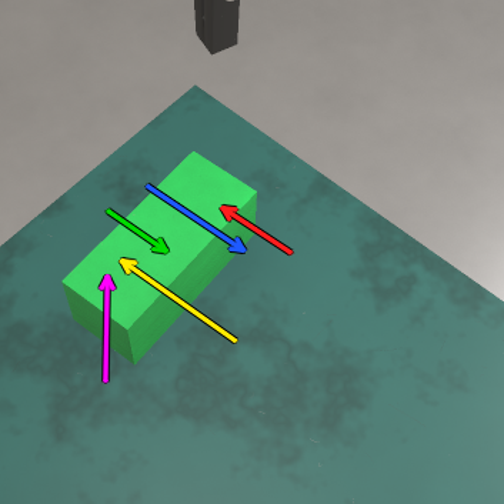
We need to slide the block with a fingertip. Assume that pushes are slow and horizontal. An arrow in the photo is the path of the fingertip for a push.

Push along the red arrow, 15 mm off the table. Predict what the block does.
It slides, and turns counterclockwise by about 25° (seen from above).

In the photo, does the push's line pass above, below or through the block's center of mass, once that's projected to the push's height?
Above it

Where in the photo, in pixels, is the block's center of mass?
[164, 256]

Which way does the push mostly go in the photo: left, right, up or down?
left

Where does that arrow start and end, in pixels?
From [290, 252] to [222, 208]
